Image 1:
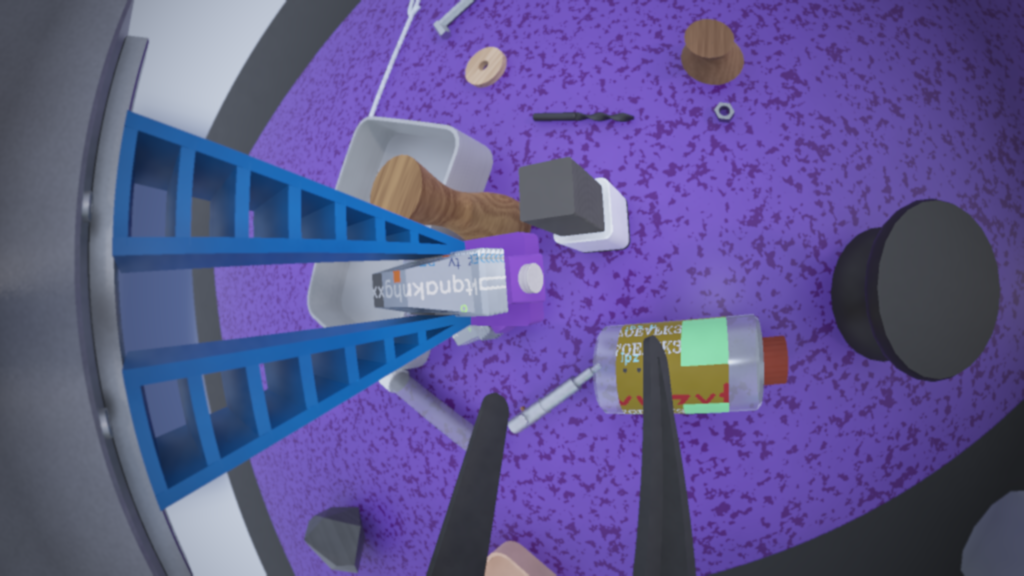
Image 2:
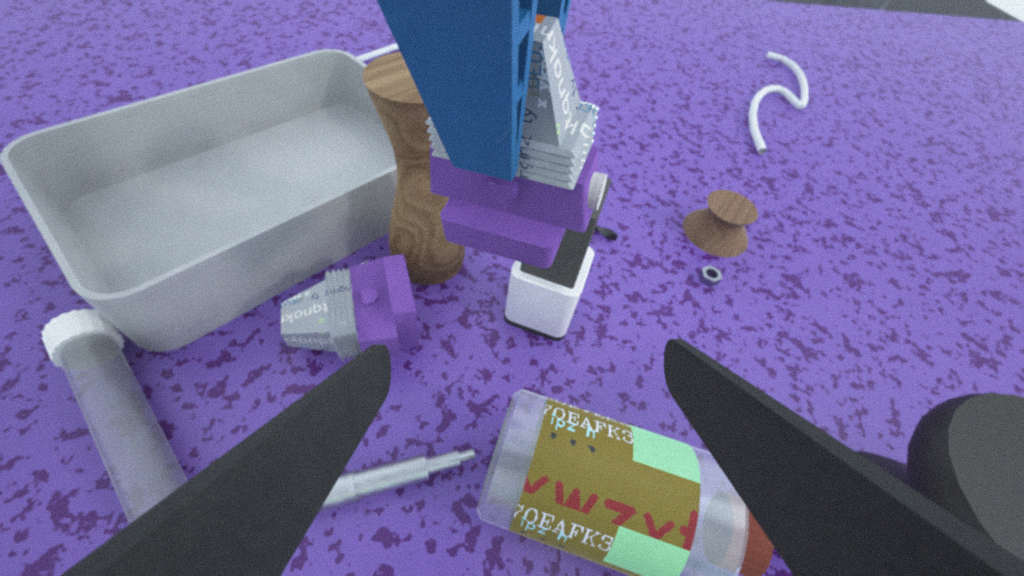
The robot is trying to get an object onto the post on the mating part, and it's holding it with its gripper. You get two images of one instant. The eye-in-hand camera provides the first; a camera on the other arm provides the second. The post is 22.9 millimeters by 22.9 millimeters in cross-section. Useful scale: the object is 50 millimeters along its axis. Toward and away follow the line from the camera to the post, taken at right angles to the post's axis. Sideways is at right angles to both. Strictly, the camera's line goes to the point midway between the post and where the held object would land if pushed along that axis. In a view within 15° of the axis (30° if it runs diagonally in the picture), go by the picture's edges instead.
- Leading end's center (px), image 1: (505, 280)
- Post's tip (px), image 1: (545, 189)
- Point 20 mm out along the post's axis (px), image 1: (519, 173)
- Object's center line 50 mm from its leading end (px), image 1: (389, 289)
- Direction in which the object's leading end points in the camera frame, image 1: [0.58, -0.06, 0.81]
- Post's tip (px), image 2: (573, 188)
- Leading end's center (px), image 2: (514, 215)
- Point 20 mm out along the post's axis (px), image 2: (587, 138)
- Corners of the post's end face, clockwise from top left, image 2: (551, 160), (612, 179), (597, 220), (531, 198)
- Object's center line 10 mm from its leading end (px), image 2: (514, 188)
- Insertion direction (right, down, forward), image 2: [-0.10, 0.60, 0.79]
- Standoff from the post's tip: 13 mm
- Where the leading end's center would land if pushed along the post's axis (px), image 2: (509, 247)
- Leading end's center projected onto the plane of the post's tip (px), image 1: (523, 282)
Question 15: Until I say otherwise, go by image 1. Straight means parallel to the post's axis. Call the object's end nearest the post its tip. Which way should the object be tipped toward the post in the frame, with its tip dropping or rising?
dropping
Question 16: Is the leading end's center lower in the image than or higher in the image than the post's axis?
Lower
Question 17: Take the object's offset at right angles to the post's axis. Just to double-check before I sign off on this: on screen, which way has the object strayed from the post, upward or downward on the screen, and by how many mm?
Downward, 37 mm
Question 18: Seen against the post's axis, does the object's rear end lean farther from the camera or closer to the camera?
Farther
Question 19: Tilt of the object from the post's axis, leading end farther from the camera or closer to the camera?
Closer
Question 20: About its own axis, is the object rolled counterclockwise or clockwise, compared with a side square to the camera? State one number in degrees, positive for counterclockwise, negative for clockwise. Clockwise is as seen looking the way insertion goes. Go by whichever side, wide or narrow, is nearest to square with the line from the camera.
0
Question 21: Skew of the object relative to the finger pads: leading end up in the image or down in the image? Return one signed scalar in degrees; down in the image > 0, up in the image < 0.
0
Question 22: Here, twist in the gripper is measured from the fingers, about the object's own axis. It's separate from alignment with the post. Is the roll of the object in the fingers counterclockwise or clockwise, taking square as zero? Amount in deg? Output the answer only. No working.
0°
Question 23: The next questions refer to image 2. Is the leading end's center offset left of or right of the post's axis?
Left
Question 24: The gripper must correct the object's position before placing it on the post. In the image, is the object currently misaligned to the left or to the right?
To the left
